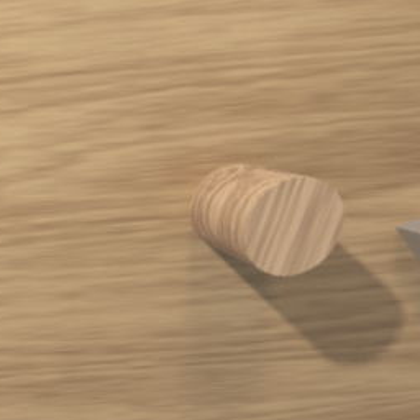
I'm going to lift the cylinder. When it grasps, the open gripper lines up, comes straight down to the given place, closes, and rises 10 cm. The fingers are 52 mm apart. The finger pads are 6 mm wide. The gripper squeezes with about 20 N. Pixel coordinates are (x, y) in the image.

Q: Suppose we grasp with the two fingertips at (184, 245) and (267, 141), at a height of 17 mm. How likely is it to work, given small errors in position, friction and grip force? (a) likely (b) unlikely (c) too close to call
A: c
